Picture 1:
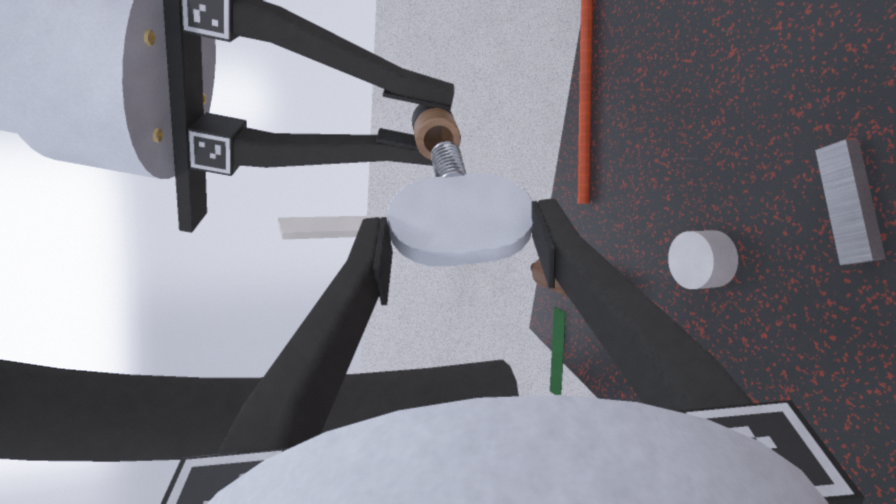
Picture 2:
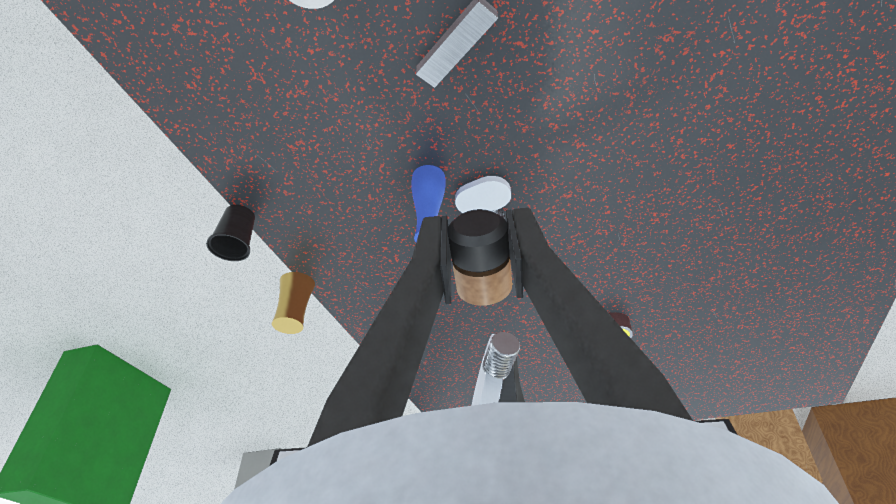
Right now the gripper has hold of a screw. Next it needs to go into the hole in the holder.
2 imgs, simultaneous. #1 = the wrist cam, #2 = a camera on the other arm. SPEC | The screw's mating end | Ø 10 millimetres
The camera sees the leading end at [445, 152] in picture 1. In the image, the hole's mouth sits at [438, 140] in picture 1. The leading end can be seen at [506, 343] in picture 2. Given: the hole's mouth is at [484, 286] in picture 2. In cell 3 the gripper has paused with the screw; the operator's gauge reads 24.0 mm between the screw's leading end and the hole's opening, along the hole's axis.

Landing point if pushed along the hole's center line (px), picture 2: [500, 288]
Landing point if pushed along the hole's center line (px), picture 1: [436, 127]
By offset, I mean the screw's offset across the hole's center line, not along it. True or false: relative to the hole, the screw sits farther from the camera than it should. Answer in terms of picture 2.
False
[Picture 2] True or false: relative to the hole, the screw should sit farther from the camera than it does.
True
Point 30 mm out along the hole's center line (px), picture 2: [492, 352]
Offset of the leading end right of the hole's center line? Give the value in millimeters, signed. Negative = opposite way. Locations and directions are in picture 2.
4.7
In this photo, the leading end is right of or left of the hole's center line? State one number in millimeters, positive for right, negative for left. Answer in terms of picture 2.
4.7
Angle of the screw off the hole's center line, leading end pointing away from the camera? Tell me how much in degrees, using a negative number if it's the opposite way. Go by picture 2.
-6
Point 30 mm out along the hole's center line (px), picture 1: [449, 174]
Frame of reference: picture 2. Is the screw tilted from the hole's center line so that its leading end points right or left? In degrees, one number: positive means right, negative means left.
17
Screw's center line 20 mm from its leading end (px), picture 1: [455, 195]
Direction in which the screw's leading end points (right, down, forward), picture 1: [-0.17, -0.77, 0.62]
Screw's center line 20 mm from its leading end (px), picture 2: [492, 376]
